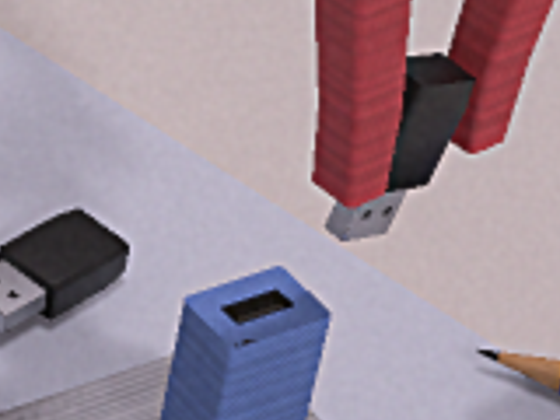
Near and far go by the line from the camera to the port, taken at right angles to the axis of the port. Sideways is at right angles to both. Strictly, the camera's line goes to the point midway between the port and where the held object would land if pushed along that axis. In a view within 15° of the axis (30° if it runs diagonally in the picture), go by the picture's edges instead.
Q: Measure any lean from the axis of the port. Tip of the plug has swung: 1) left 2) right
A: 1
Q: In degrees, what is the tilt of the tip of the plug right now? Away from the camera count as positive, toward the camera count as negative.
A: -9.8°
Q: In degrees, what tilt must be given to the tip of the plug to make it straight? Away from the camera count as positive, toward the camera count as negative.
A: +9.8°
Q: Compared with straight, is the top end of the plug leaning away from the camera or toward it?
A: Away
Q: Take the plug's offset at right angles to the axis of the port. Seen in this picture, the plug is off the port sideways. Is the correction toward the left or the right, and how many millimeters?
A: Toward the left, 13 mm
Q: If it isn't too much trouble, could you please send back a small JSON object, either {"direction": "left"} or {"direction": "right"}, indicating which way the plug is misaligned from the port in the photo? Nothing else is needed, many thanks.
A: {"direction": "right"}
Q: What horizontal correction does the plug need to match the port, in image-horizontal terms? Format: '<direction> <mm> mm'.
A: left 13 mm
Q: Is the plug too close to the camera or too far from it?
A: Too far
